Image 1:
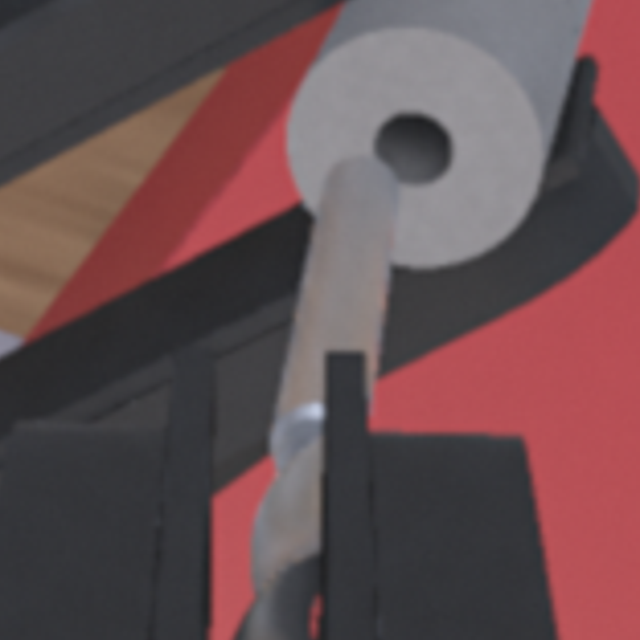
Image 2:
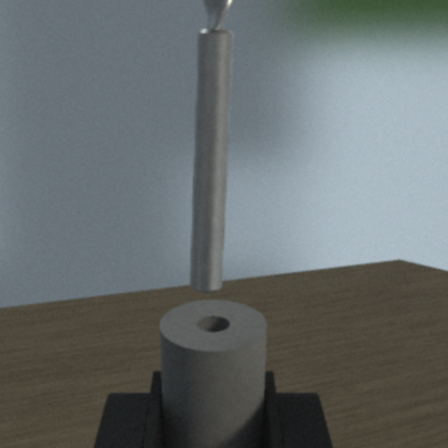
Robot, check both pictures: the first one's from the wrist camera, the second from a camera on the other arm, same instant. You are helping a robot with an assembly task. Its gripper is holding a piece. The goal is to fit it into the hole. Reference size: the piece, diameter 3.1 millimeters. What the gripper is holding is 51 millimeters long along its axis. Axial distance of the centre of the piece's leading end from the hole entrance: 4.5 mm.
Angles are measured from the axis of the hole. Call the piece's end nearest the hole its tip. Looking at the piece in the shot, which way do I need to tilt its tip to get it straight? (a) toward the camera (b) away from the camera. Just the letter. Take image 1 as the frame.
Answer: a

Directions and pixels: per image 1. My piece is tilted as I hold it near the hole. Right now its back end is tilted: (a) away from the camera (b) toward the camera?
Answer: b

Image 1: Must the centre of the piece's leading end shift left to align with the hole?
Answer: no

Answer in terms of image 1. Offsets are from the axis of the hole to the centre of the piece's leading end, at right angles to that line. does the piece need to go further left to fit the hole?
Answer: no

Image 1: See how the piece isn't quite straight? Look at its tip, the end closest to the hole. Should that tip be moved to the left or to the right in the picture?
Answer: Right

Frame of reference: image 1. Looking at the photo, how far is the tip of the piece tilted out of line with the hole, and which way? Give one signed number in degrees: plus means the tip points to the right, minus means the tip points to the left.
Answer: -5°

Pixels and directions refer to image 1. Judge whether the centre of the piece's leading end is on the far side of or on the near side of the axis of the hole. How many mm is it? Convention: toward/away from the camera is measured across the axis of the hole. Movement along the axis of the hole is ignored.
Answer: far side, 1 mm
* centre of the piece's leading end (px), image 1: [361, 188]
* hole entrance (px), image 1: [413, 149]
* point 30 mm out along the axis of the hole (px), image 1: [269, 500]
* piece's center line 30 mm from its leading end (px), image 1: [298, 560]
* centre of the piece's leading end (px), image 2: [205, 288]
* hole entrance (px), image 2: [213, 323]
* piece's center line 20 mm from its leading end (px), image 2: [214, 65]
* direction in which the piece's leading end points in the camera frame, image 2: [-0.04, 0.93, 0.36]
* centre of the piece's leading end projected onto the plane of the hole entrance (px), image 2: [205, 329]
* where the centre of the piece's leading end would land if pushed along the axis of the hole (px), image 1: [379, 147]
